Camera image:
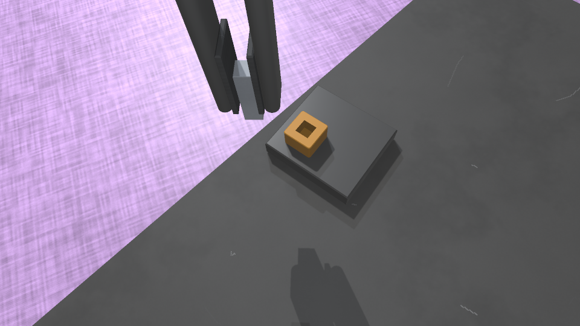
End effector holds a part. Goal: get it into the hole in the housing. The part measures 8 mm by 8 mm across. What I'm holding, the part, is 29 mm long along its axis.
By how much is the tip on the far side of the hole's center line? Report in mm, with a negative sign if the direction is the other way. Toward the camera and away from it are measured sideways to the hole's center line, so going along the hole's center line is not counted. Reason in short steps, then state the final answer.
Tip at (254, 112), hole at (305, 129)
Gap along the axis ≈ 37.2 mm
Pushed straight in, it lands at (264, 151)
Its miss has a component of 17.4 px toward the camera
Scale that way ≈ 1.6 px/mm
Offset = 17.4 / 1.6 = 10.9 mm
Answer: -10.9

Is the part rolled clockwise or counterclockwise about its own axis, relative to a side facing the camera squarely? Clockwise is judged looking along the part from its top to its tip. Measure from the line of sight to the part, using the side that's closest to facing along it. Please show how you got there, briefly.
Across its tip, its midline runs from (245, 112) to (263, 112)
Square to the camera, that would run from (246, 114) to (263, 110)
So it's rolled about 16° clockwise
Answer: Clockwise

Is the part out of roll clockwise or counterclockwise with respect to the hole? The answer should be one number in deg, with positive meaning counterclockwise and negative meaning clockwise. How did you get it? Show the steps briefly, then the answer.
Across its tip, its midline runs from (245, 112) to (263, 112)
Matched to the hole, that would run from (248, 107) to (261, 116)
So it's rolled about 35° counterclockwise
Answer: 35

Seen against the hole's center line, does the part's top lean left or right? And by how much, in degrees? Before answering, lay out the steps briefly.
Tip at (254, 112)
20 mm back along its center line: (248, 83)
If it were straight, that would be at (248, 83)
The difference has a component of 0.0 px right
At about 2.55 px/mm, that's 0.0 / 2.55 = 0.0 mm
Its top leans asin(0.0 / 20) = 0° that way
Answer: 0°

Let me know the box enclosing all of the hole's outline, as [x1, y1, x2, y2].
[295, 120, 316, 138]

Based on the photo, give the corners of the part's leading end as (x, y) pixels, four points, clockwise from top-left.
(246, 104), (264, 104), (263, 120), (245, 119)

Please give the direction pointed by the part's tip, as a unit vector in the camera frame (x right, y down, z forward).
[0.04, 0.44, 0.90]
